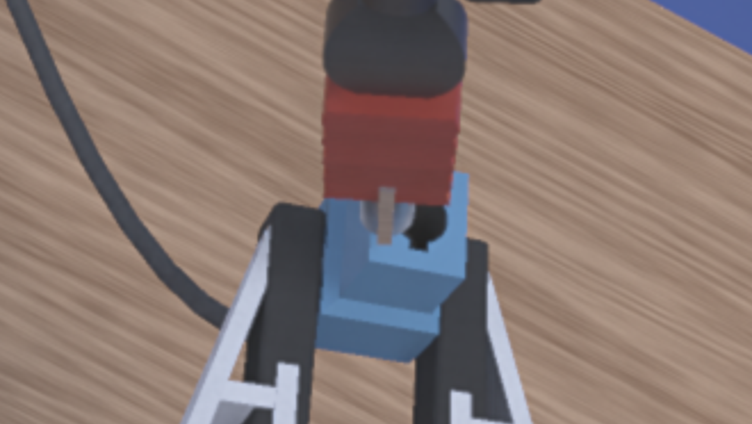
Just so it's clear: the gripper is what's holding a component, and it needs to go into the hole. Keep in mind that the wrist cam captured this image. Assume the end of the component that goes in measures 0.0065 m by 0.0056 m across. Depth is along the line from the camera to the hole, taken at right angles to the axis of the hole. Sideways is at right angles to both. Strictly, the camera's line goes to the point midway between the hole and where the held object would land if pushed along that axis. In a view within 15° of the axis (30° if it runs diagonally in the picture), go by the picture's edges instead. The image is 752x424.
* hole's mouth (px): [420, 216]
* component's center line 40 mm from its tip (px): [397, 6]
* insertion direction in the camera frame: [-0.38, 0.47, 0.80]
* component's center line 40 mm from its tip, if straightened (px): [537, 16]
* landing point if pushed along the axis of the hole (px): [364, 240]
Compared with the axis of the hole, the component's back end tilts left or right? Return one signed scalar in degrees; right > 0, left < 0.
-14
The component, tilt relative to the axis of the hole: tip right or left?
right
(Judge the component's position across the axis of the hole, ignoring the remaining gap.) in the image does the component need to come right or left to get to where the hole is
right
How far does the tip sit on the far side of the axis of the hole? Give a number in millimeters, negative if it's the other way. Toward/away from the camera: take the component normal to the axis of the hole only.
-7
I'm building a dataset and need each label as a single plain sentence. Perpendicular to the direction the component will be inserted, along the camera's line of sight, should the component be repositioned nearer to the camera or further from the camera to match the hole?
It should be repositioned further from the camera.
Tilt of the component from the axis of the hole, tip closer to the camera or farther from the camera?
farther
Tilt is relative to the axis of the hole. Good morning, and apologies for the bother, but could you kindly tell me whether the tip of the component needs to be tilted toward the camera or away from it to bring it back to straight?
Toward
